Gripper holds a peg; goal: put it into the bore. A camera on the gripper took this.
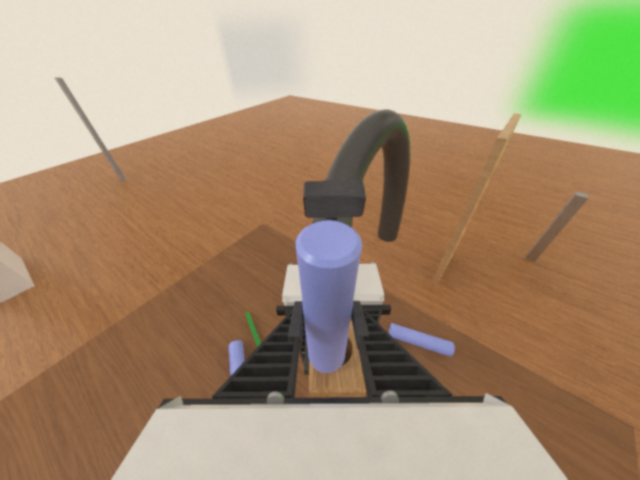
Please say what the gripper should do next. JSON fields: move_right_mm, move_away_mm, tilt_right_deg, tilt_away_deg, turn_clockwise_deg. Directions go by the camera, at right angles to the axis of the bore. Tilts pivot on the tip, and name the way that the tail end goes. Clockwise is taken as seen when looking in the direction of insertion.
{"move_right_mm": 6.0, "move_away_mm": 6.1, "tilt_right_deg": -1, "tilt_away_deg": -2, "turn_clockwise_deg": 0}
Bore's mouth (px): x=335, y=347
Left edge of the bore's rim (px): x=317, y=347
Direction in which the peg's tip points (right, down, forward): [0.01, 0.71, 0.70]
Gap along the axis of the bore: 3.7 mm
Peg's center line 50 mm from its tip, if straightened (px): x=325, y=323
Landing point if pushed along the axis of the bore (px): x=326, y=356
